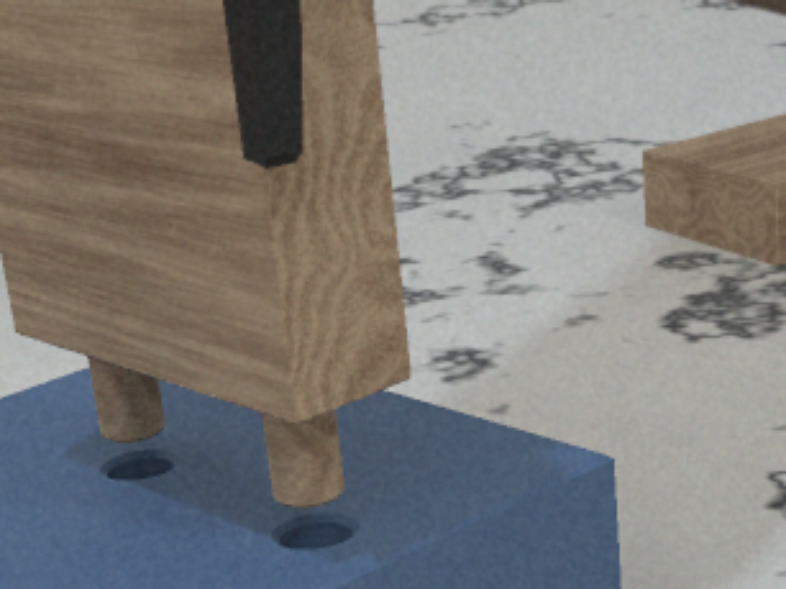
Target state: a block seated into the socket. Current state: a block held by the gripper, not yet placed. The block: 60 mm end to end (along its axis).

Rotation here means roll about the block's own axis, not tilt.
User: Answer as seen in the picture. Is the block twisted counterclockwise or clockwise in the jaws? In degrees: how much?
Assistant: Counterclockwise, 17 degrees

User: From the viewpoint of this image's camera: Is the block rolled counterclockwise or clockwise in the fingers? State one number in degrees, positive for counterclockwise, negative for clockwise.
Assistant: 17

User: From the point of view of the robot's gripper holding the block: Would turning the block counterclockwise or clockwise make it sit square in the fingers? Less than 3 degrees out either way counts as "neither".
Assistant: Clockwise

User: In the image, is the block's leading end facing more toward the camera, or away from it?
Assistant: Away
